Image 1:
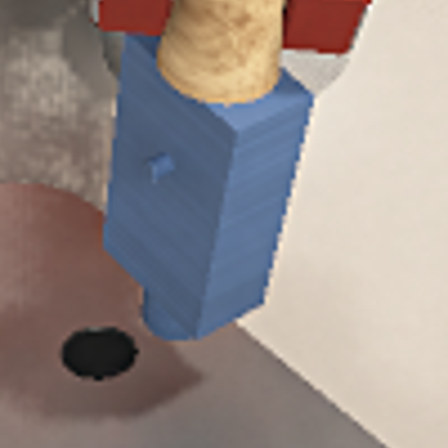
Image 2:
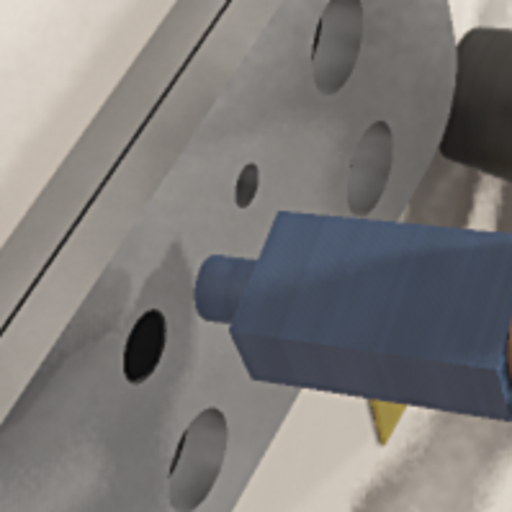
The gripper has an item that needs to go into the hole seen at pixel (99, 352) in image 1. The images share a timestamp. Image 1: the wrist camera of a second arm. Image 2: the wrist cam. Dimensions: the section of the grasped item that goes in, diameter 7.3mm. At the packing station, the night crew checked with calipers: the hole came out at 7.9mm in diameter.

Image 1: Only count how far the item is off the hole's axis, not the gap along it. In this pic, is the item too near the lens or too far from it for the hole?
Too near
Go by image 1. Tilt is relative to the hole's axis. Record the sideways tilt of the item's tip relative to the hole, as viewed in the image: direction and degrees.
Left, 7°
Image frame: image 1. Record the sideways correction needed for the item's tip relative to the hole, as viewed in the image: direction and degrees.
Right, 7°
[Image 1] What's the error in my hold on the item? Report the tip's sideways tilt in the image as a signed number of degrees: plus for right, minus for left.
-7°
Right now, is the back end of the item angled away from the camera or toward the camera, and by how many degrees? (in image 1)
Toward the camera, 5 degrees
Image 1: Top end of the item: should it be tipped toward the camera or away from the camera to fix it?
away
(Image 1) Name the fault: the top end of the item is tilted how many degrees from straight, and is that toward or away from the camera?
5 degrees toward the camera
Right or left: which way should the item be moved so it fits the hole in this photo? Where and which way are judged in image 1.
left
